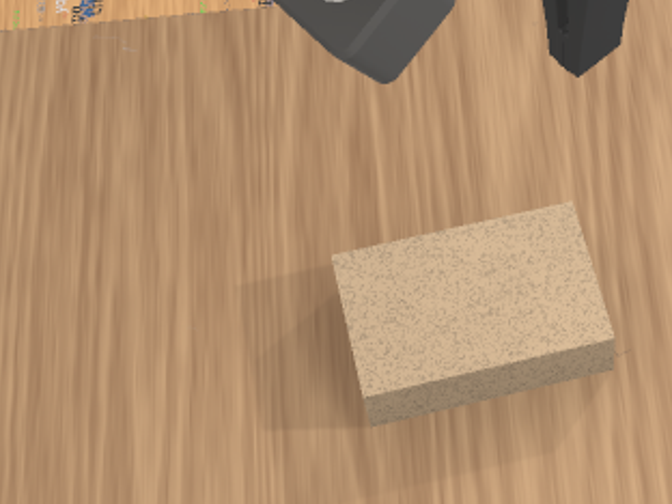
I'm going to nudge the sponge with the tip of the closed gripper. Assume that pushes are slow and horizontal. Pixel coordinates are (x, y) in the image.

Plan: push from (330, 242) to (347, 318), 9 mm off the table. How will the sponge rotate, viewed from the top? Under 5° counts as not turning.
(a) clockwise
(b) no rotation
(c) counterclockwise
c

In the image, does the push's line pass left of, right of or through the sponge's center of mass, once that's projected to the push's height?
Left of it

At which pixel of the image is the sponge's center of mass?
(472, 312)
